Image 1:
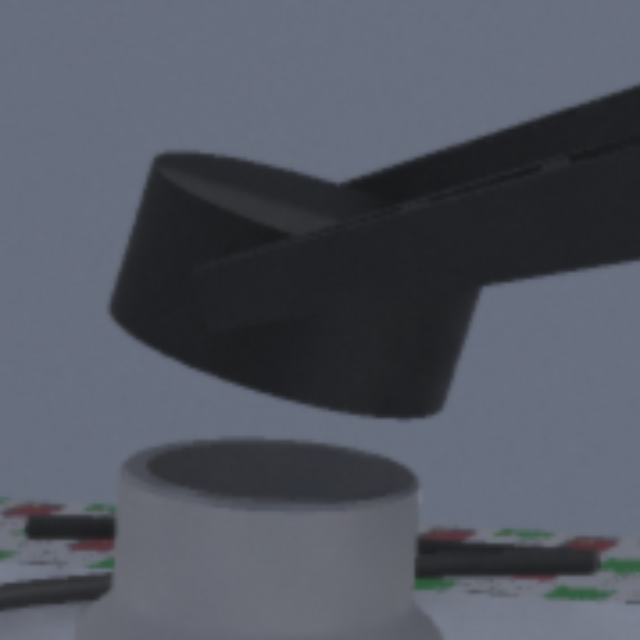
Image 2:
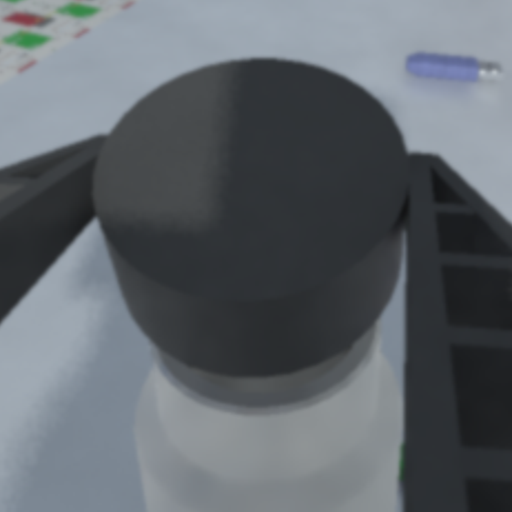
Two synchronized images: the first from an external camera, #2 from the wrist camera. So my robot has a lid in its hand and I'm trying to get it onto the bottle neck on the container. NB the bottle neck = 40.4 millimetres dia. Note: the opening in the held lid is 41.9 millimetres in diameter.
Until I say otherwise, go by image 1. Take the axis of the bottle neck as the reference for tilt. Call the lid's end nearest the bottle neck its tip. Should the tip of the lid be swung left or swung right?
It should be swung right.
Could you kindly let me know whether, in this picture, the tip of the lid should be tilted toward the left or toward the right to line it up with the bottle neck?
The tip should be tilted toward the right.
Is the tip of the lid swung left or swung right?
It's swung left.
